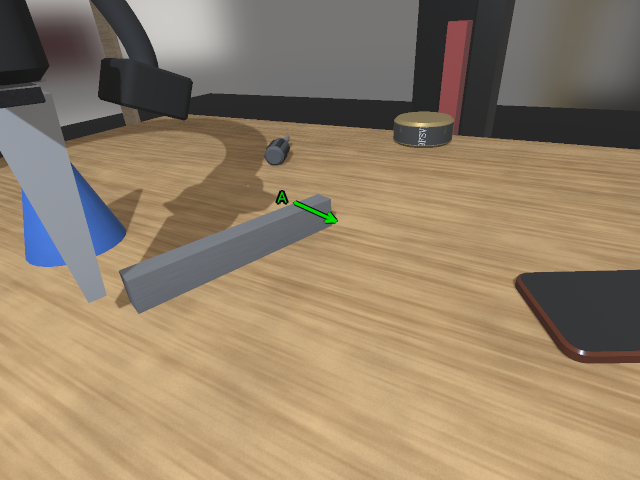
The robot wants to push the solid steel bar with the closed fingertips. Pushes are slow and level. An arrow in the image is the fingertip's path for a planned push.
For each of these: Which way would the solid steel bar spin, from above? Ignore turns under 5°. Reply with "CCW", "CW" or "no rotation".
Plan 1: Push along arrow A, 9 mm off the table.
CW
